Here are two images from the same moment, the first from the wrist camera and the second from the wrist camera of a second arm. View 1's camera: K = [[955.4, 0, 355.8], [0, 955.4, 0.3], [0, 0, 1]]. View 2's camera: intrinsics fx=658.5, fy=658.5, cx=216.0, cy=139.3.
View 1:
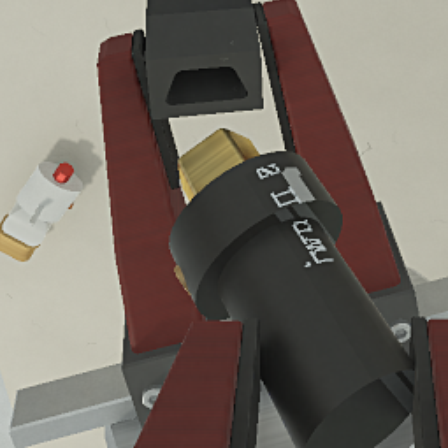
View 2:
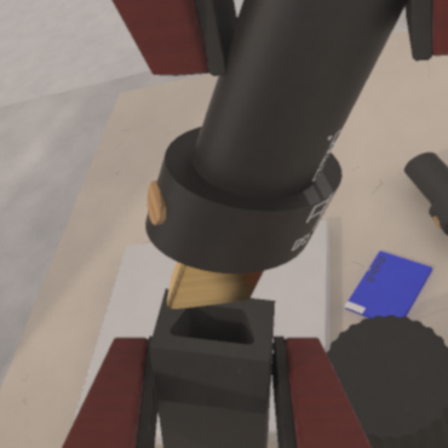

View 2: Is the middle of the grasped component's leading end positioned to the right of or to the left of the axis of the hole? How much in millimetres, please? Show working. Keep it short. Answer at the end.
Tip at [204, 288], hole at [214, 322]
Gap along the axis ≈ 13.9 mm
Pushed straight in, it lands at [207, 343]
Its miss has a component of 7.9 px left
Scale that way ≈ 5.92 px/mm
Offset = 7.9 / 5.92 = 1.3 mm
So: Left, 1.3 mm
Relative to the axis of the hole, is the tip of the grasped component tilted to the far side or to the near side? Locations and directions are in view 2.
Far side
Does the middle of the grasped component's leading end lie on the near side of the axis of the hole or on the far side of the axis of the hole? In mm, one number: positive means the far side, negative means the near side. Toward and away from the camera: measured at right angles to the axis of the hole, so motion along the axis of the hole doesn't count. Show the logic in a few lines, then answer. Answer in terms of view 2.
View 2: tip at [204, 288], hole at [214, 322]
View 1: tip at [208, 153], hole at [206, 85]
Let g be the gap along the axis, d the offset away from view 2's camera, and s the offset to the right in view 2
s ≈ -1.3 mm
In view 2 it looks 5.2 mm out along the axis: 0.6 g + 0.8 d + 0.01 s = 5.2
In view 1 it looks 11.2 mm out along the axis: 0.55 g - 0.82 d - 0.16 s = 11.2
Solving: g = 14.0 mm, d = -4.0 mm
So: -4.0
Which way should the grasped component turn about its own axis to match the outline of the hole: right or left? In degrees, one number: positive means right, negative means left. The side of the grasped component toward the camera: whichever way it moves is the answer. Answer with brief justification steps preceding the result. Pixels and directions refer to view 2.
Across its tip, its midline runs from [165, 292] to [241, 284]
Matched to the hole, that would run from [165, 276] to [243, 300]
So it's rolled about 27° right
So: -27
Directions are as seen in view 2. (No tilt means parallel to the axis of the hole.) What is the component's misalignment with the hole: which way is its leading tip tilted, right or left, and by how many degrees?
Left, 16 degrees
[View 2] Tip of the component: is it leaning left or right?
Left.
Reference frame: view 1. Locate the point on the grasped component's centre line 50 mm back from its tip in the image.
[340, 380]
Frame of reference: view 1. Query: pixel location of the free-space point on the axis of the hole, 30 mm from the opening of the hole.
[214, 195]
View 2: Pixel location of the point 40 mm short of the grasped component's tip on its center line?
[290, 84]
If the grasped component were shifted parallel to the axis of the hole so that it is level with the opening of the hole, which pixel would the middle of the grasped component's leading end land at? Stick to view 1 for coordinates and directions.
[204, 105]
